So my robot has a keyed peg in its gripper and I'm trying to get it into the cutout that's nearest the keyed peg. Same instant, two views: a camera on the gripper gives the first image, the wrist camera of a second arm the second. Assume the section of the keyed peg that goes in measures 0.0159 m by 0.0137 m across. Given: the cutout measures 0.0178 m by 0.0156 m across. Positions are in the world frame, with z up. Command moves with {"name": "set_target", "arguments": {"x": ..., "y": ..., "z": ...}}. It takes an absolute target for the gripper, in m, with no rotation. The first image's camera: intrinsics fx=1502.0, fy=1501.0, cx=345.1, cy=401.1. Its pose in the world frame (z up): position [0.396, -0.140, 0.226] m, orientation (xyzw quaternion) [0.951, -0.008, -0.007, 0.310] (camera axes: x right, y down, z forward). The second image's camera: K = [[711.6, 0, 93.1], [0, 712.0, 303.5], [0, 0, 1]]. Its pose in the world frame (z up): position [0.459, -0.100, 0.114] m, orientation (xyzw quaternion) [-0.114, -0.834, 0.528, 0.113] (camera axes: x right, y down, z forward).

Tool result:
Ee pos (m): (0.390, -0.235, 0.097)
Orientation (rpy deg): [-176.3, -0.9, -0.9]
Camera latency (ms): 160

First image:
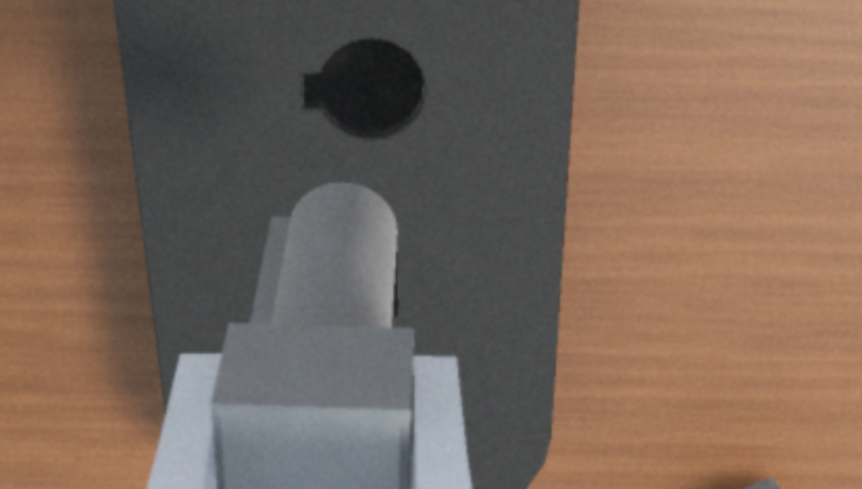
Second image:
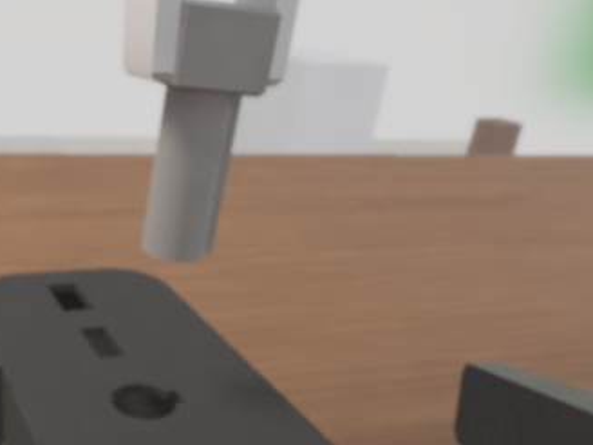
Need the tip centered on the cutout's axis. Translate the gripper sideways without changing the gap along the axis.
{"name": "set_target", "arguments": {"x": 0.394, "y": -0.233, "z": 0.097}}
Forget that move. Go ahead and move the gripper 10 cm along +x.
{"name": "set_target", "arguments": {"x": 0.490, "y": -0.235, "z": 0.097}}
